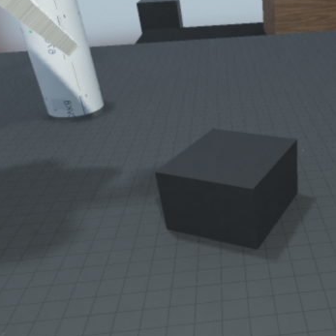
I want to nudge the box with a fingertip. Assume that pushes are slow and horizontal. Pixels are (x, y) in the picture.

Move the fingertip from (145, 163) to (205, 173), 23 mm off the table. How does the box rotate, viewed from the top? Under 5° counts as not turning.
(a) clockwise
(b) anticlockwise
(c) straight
c
